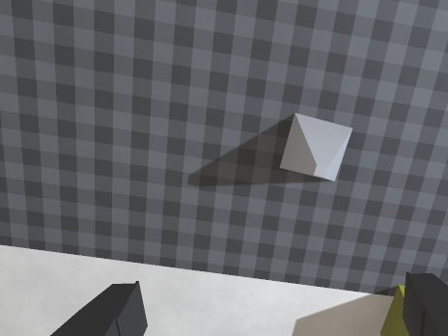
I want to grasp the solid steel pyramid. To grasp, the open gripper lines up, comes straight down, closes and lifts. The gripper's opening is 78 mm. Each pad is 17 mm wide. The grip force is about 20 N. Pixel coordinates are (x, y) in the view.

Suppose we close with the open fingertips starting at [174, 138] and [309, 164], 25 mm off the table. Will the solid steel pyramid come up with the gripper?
No
